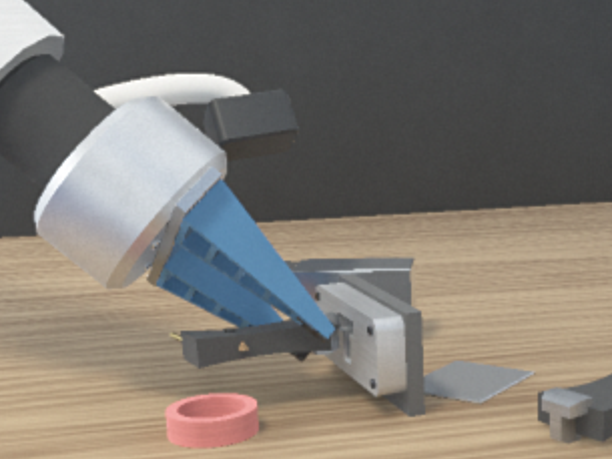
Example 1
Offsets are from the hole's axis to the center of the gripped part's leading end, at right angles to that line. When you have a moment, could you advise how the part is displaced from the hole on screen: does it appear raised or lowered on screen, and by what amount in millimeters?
Raised, 5.0 mm
